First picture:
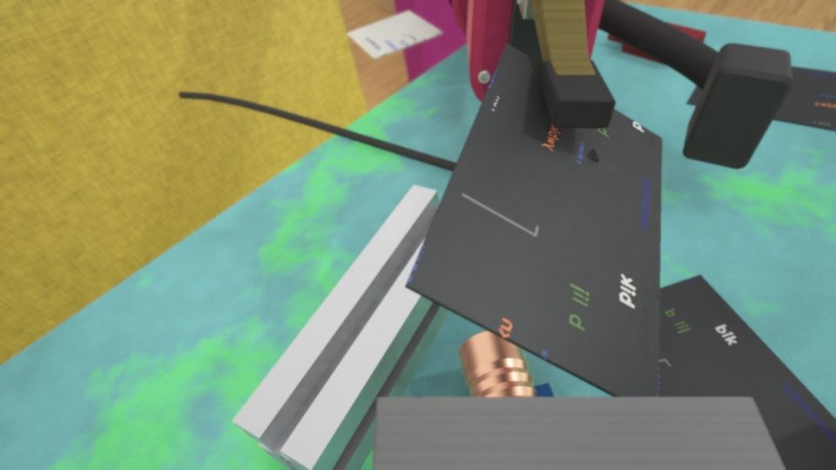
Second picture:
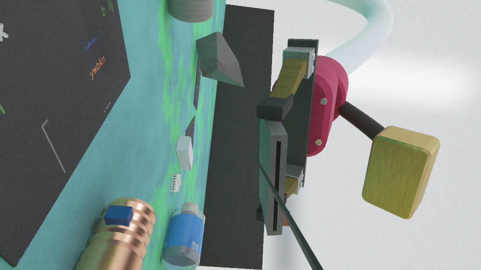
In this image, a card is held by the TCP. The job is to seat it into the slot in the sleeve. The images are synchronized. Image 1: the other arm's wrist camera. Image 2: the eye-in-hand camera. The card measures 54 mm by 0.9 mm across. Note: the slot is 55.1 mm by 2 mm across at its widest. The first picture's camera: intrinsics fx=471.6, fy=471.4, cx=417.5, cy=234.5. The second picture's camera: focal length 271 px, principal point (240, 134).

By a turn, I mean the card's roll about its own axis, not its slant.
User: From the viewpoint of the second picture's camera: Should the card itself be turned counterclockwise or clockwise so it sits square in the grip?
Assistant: Clockwise

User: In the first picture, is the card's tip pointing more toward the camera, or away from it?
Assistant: Toward
